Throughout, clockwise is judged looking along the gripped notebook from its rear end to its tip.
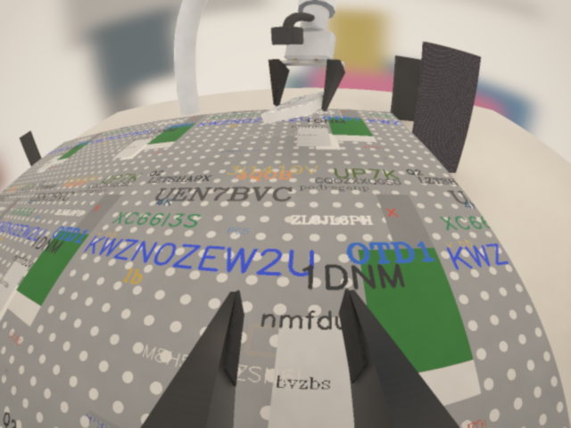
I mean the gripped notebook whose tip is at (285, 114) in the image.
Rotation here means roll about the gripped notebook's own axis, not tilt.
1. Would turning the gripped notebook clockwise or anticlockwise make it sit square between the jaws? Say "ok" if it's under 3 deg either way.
anticlockwise

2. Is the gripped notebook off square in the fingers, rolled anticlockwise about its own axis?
no
